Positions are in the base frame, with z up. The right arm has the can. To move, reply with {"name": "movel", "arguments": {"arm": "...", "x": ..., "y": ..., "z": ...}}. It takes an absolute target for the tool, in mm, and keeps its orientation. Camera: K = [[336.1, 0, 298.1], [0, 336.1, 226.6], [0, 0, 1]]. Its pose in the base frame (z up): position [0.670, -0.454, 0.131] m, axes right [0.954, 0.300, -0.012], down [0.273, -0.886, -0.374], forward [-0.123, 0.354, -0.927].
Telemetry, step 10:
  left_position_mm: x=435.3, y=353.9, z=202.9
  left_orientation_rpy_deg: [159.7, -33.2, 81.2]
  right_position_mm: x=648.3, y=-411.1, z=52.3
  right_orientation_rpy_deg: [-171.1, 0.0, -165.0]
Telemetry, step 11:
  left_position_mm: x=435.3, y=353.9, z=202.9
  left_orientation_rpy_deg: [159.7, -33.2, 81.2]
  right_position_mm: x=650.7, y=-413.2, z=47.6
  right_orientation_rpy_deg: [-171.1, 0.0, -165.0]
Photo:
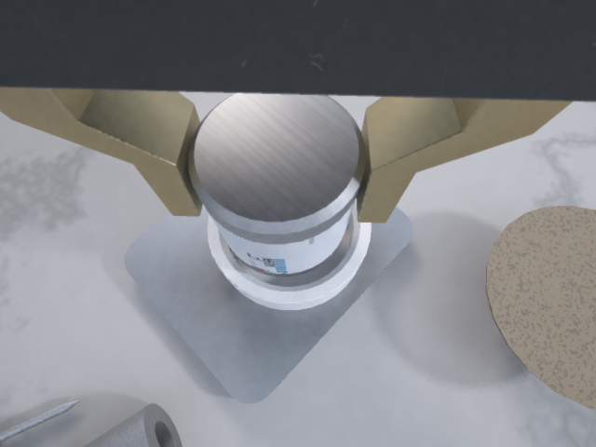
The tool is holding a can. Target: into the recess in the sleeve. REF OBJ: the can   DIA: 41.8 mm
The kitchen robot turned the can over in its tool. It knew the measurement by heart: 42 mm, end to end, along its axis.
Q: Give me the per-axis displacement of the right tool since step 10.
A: x=2.4, y=-2.1, z=-4.7
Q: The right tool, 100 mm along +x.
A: {"name": "movel", "arguments": {"arm": "right", "x": 750.7, "y": -413.2, "z": 47.6}}
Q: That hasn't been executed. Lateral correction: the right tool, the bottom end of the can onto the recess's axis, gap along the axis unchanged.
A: {"name": "movel", "arguments": {"arm": "right", "x": 652.2, "y": -413.2, "z": 47.6}}
